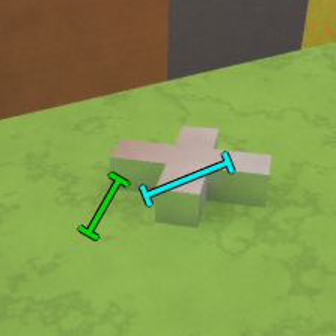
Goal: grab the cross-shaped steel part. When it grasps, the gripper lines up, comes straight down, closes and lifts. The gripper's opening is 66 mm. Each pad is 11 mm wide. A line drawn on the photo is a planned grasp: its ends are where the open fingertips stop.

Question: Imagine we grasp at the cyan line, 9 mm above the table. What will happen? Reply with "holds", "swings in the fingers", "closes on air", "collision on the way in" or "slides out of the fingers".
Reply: holds
